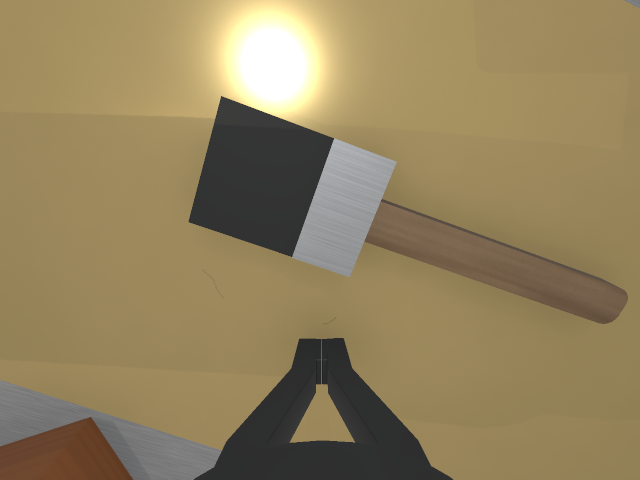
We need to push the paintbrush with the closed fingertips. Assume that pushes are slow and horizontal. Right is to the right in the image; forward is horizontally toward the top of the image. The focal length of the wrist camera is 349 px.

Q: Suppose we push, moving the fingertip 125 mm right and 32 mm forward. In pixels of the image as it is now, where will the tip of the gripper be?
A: [599, 287]

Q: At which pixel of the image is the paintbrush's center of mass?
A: [374, 220]

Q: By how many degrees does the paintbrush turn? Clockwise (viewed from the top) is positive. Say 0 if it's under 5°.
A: -9

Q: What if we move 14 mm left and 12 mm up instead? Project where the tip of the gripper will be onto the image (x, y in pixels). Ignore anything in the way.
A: [290, 365]
